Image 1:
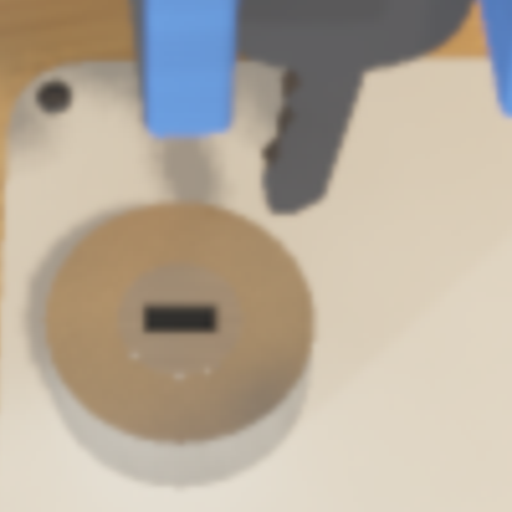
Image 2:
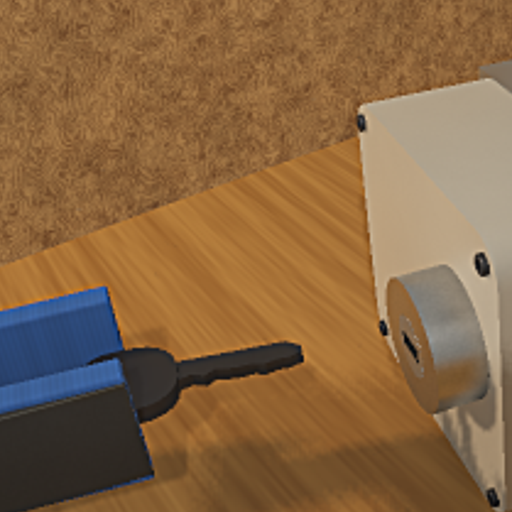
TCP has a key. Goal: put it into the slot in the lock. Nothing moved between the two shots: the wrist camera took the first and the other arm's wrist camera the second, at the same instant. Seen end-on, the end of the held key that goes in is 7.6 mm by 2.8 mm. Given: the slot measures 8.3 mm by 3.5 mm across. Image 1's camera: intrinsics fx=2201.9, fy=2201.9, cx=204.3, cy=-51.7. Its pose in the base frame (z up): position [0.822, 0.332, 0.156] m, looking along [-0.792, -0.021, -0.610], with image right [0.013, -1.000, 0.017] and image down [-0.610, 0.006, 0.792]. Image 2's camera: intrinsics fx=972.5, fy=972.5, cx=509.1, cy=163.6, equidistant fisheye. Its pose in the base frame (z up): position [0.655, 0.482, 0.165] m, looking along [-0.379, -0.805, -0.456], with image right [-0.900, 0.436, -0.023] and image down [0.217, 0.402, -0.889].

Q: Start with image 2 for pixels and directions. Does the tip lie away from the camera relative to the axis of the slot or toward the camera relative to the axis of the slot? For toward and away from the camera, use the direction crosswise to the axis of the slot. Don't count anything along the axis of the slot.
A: Away
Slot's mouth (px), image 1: (180, 318)
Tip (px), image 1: (281, 203)
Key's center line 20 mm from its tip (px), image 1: (314, 94)
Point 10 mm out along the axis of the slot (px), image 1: (180, 273)
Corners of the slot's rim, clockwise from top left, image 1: (142, 304), (217, 303), (218, 332), (142, 333)
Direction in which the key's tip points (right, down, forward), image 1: [-0.13, 0.61, 0.79]
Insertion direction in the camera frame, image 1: [-0.01, 0.61, 0.79]
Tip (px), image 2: (302, 353)
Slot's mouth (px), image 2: (410, 346)
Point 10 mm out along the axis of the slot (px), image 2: (365, 359)
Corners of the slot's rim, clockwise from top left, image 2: (403, 329), (417, 351), (418, 364), (404, 342)
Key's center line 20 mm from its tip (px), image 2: (209, 371)
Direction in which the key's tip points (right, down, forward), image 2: [0.94, -0.17, 0.28]
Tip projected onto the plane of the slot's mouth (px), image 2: (394, 327)
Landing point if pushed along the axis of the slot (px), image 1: (273, 301)
